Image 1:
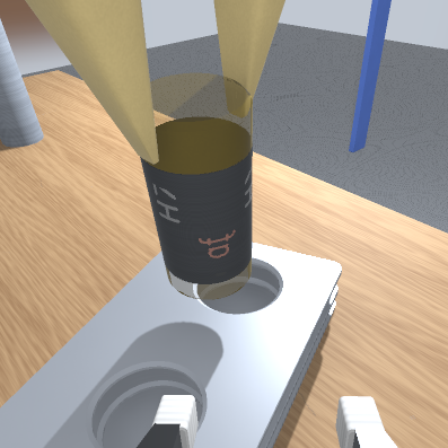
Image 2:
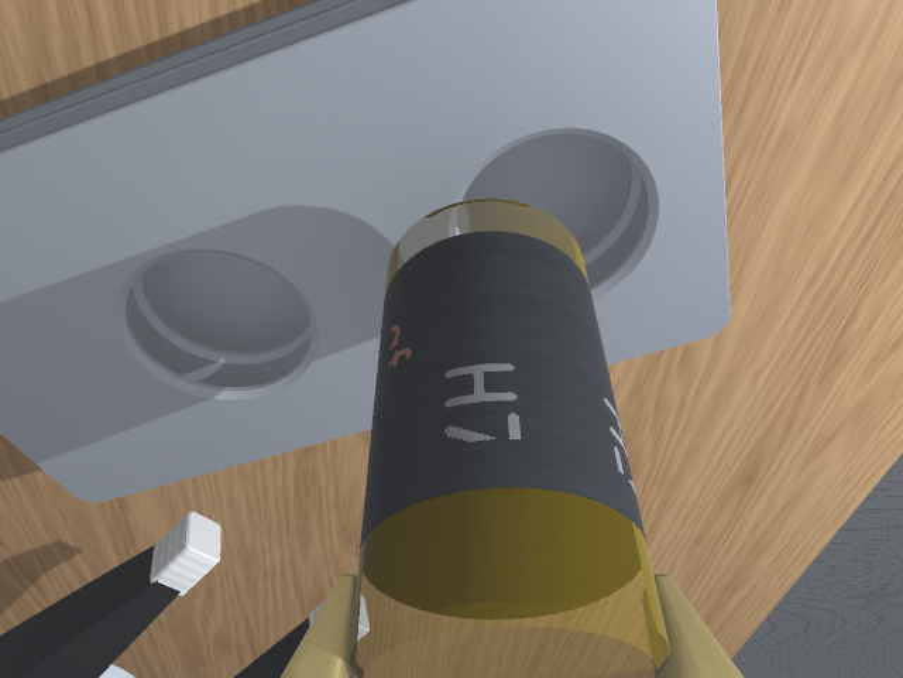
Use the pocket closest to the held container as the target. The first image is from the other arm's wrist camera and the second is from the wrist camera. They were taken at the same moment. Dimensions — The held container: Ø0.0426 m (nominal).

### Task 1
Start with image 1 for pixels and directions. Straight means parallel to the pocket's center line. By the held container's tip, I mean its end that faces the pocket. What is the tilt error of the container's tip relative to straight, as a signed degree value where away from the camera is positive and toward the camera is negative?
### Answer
+7°
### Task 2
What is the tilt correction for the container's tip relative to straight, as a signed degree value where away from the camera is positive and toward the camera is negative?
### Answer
-7°
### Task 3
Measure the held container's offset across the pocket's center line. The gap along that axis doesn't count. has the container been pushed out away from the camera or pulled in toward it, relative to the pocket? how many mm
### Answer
pulled in toward the camera, 12 mm
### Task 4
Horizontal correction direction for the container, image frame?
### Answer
right
